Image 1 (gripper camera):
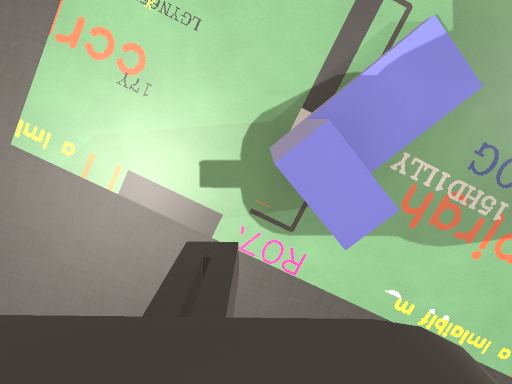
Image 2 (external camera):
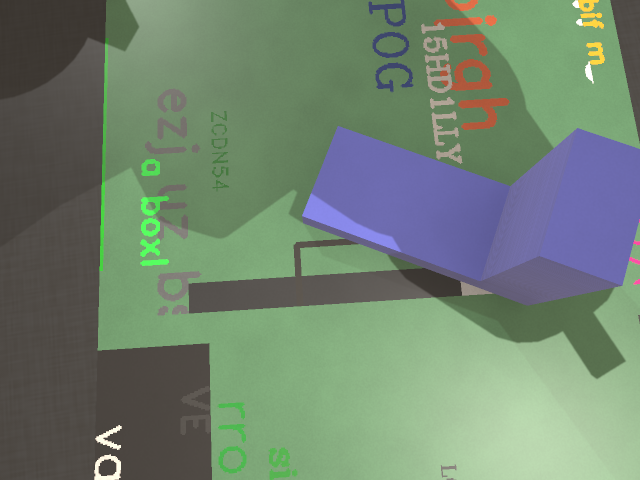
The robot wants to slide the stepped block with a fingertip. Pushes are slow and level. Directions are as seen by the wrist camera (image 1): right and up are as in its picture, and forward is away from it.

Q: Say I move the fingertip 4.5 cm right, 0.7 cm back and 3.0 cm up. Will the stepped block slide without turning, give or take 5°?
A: Yes
